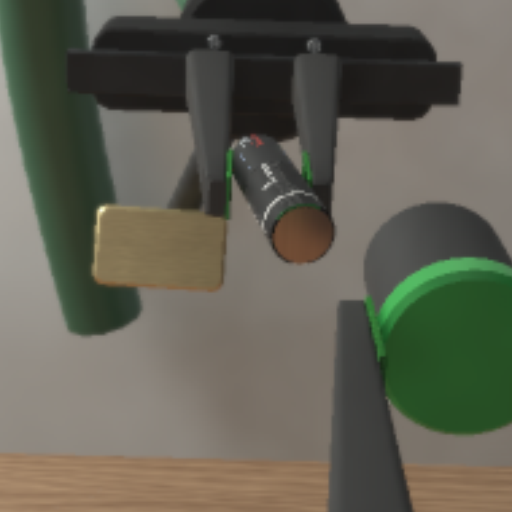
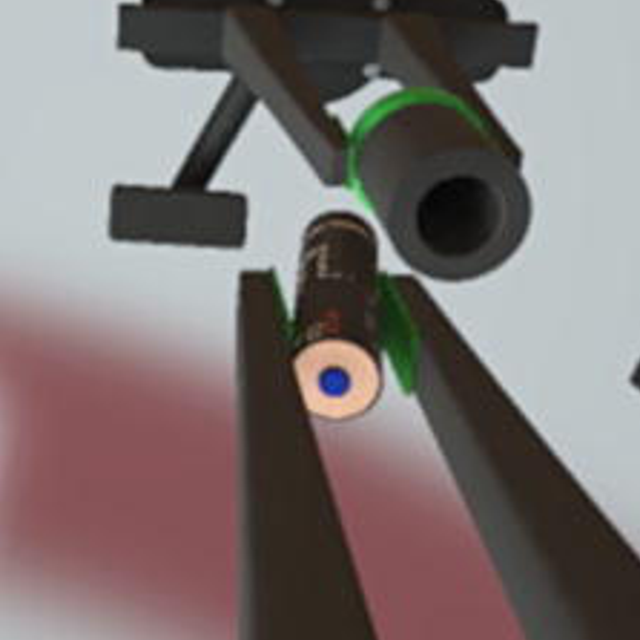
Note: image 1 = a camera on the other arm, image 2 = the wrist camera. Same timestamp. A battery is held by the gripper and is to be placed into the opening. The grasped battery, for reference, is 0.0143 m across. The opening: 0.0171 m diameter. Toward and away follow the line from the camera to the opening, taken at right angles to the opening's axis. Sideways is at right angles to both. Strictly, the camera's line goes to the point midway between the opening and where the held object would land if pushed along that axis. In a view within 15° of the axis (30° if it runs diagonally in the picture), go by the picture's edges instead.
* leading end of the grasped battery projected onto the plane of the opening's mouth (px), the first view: (306, 257)
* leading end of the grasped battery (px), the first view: (303, 235)
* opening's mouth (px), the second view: (459, 216)
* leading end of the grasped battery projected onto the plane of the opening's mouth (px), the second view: (328, 219)
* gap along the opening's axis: 12 mm
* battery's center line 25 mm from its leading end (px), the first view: (278, 194)
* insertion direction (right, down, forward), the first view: [-0.02, 0.33, -0.94]
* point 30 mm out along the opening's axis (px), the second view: (508, 282)
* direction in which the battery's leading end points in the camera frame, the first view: [0.18, 0.34, -0.92]
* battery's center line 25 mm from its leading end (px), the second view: (337, 304)
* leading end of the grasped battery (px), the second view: (339, 244)
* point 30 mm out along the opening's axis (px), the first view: (413, 216)
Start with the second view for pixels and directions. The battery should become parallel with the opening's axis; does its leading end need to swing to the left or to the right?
left
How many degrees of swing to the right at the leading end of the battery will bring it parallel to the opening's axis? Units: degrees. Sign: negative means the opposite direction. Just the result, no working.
-10
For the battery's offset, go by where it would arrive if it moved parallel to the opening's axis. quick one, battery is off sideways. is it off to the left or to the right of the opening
to the left
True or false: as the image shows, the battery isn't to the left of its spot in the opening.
False
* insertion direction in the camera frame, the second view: [0.00, -0.35, 0.94]
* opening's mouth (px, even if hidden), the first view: (433, 268)
